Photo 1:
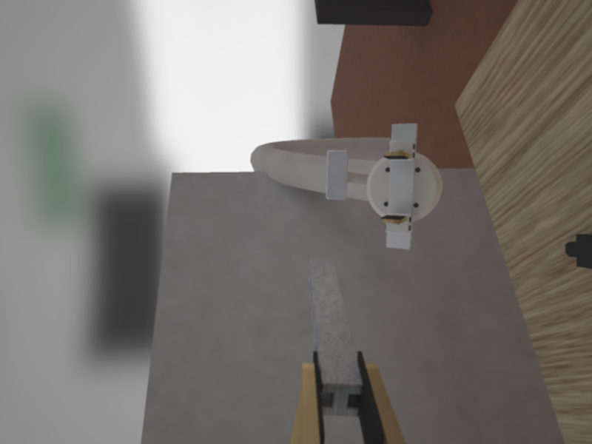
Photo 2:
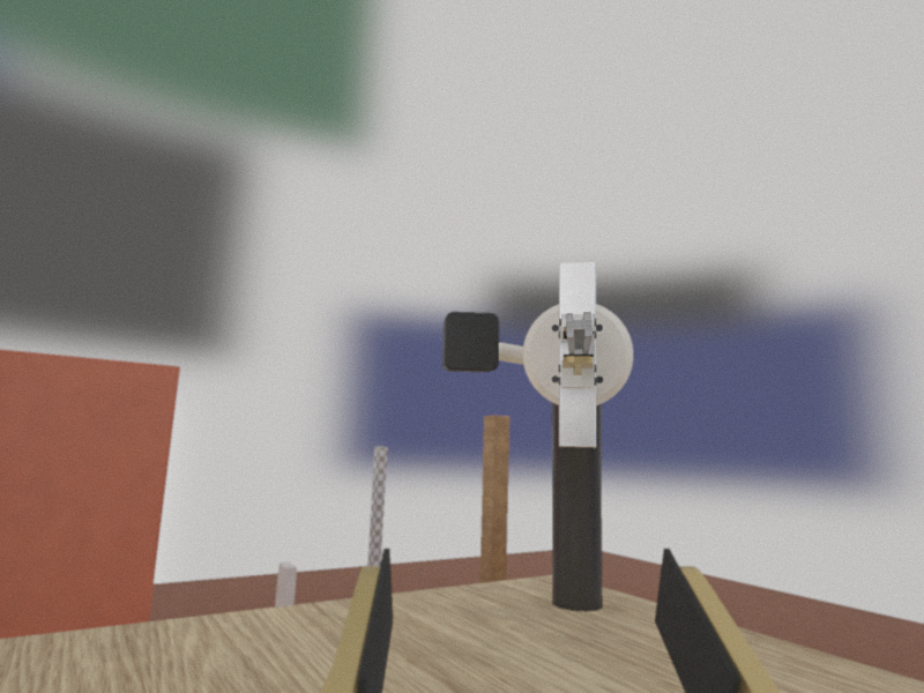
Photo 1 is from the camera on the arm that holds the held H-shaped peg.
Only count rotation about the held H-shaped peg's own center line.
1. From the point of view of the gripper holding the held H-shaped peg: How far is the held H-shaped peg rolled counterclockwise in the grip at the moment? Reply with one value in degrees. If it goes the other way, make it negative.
-4
